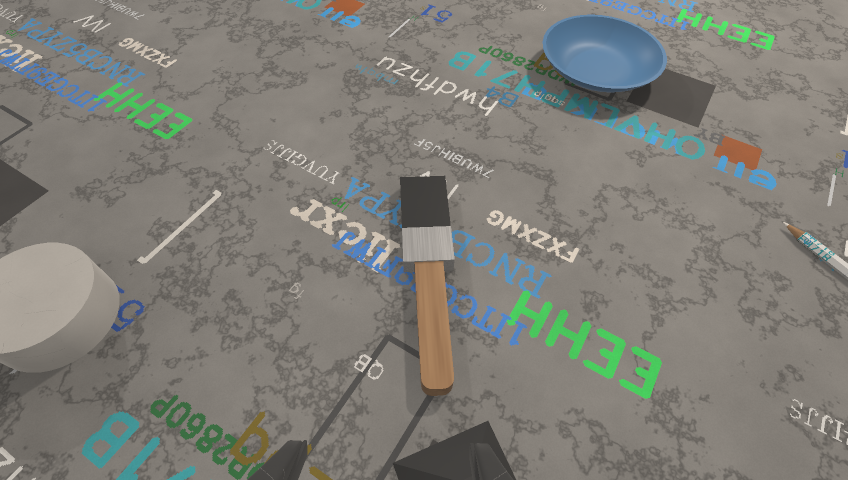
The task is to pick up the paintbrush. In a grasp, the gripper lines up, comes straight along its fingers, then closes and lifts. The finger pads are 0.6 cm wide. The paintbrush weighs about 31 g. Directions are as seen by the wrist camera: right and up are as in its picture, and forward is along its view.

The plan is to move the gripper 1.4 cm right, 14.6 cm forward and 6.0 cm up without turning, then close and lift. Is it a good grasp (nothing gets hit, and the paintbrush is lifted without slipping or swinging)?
Yes

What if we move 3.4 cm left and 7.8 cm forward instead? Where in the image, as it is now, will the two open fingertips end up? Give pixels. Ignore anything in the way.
(276, 380) and (386, 382)
